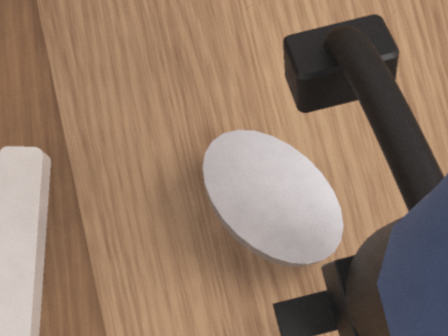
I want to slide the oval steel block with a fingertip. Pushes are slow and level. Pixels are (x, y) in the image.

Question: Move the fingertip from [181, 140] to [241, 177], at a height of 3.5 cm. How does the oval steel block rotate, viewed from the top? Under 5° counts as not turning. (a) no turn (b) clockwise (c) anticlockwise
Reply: a
